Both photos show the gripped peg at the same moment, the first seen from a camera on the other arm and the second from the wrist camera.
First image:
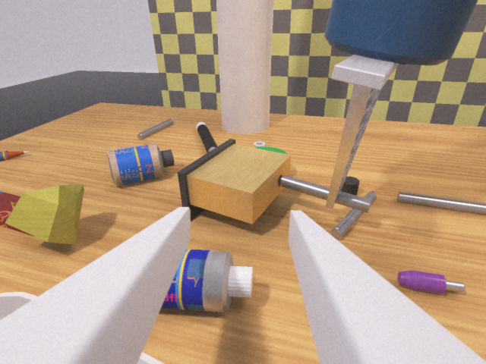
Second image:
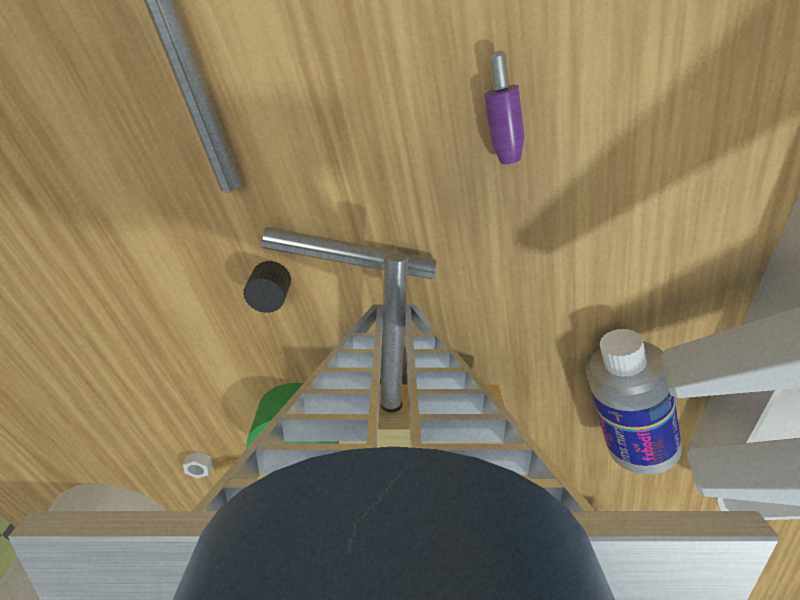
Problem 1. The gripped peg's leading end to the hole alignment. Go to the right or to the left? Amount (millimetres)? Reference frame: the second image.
0 mm

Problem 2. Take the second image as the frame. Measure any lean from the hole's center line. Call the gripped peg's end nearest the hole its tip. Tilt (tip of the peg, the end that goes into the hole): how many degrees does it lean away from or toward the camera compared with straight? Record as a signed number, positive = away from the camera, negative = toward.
-2.4°
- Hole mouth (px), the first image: x=280, y=180
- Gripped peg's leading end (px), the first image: x=282, y=179
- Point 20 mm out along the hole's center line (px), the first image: x=303, y=186
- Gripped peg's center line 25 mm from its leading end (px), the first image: x=312, y=188
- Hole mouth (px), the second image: x=391, y=404
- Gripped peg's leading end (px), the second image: x=390, y=402
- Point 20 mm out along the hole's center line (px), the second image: x=391, y=368
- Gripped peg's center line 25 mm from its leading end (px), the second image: x=392, y=354
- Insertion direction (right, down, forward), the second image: [0.00, 0.83, 0.56]
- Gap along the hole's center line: 2 mm
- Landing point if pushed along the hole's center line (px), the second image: x=390, y=405
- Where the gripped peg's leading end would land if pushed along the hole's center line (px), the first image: x=280, y=179

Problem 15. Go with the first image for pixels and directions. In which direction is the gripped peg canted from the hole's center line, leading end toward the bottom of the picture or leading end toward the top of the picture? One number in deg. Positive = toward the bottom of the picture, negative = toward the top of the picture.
-3.0
